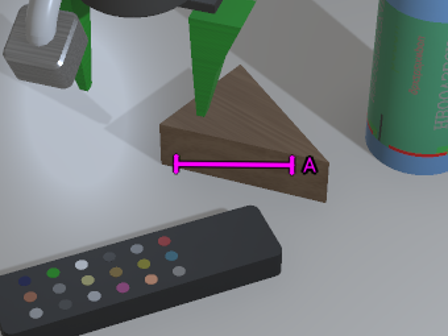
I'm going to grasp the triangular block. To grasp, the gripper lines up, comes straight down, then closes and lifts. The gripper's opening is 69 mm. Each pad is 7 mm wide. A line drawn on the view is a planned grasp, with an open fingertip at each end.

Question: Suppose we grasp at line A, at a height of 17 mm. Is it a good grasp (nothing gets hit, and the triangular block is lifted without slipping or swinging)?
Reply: No.
